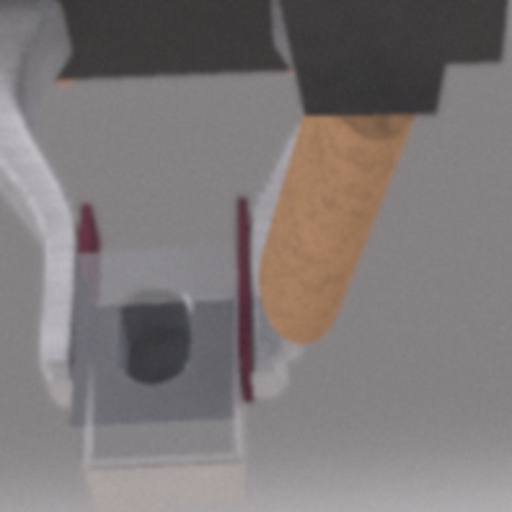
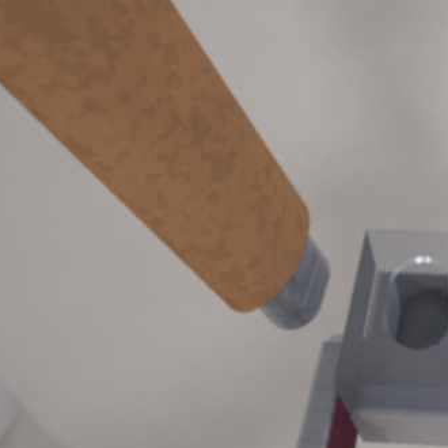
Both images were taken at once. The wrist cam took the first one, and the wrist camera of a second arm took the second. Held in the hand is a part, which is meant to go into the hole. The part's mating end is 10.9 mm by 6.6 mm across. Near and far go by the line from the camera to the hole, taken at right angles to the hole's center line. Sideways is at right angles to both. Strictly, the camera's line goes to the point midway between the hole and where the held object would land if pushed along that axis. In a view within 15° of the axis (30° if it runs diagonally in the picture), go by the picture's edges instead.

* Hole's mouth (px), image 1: (154, 333)
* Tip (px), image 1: (286, 320)
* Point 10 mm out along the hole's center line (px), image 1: (144, 288)
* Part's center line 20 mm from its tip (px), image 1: (318, 227)
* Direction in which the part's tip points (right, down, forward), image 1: [-0.21, 0.53, 0.82]
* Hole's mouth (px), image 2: (420, 300)
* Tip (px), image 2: (302, 292)
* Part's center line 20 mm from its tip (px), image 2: (220, 190)
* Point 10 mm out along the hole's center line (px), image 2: (413, 258)
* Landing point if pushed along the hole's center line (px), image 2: (305, 297)
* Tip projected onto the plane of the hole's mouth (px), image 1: (287, 325)
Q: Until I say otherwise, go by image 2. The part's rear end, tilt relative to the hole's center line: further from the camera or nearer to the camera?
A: Further
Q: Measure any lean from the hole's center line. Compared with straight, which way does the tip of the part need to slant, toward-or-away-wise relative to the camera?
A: Away from the camera
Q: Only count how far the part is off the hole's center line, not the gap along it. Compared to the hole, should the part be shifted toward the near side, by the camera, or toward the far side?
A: Toward the near side, 6.1 mm.
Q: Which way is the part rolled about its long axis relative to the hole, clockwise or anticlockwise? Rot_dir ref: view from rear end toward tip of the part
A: Clockwise
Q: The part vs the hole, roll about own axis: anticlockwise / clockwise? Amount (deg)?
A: 2 deg clockwise
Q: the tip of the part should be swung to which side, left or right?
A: left
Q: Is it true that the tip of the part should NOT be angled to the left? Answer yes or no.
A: no
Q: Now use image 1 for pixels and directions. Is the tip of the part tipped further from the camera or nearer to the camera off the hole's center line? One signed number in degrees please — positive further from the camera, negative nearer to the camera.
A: 3
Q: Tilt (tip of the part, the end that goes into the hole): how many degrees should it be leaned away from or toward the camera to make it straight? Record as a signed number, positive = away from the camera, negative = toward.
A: -3°
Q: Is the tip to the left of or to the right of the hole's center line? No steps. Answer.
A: Right
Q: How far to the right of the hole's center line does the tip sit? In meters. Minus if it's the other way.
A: 0.0149
